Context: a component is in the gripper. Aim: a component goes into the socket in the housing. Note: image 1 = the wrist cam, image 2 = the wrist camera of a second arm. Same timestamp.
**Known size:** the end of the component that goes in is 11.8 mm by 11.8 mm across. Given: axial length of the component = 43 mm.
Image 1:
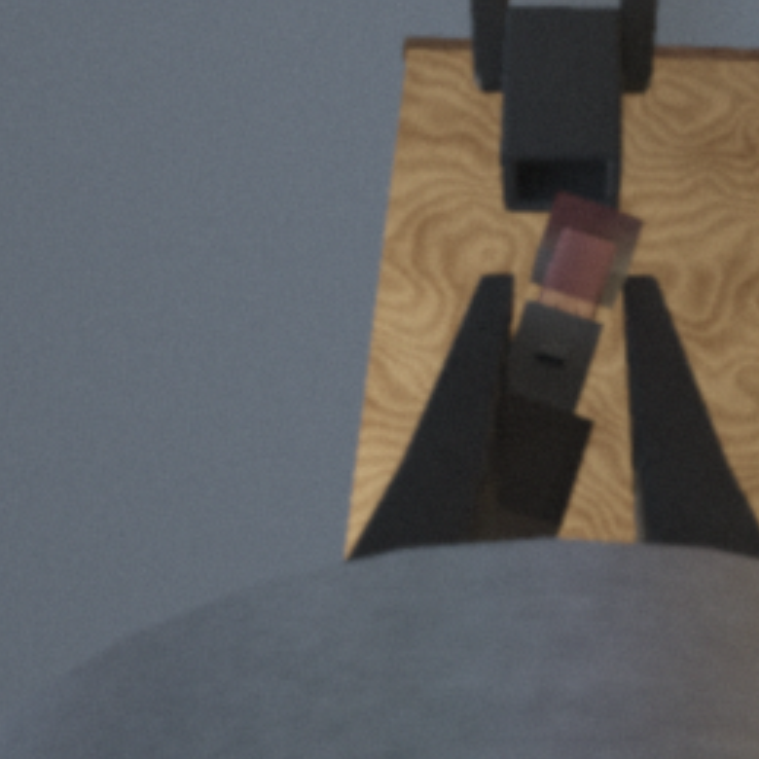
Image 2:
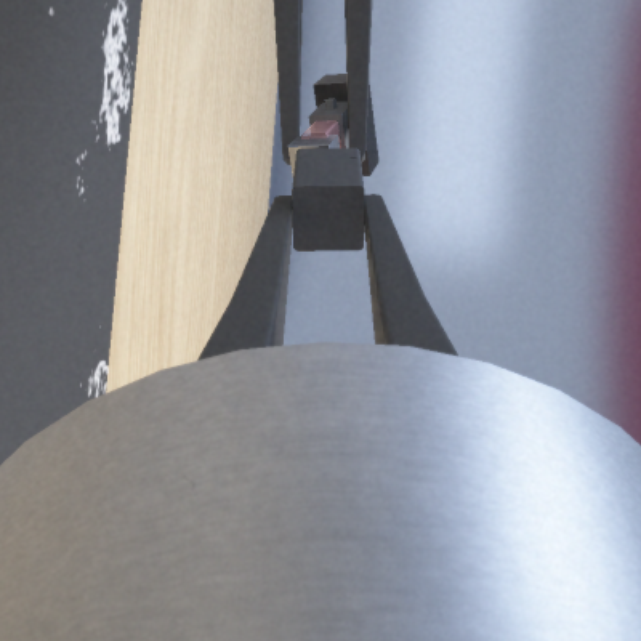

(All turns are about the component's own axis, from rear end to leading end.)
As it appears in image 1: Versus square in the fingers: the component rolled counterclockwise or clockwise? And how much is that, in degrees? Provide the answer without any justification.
7° clockwise
